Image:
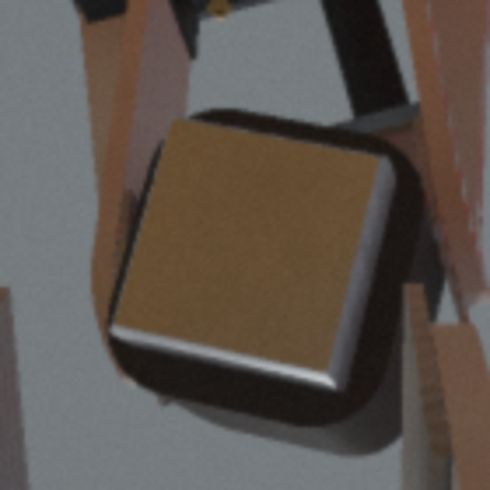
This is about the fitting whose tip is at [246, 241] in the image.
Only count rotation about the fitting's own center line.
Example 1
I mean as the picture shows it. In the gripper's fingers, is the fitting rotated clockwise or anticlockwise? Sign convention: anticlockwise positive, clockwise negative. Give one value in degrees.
-25
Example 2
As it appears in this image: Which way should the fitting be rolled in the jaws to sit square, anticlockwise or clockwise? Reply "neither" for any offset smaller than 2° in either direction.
anticlockwise
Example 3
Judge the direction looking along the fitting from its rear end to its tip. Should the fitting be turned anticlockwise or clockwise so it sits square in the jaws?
clockwise
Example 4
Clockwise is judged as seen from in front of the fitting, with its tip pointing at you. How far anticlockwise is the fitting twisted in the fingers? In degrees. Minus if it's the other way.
-25
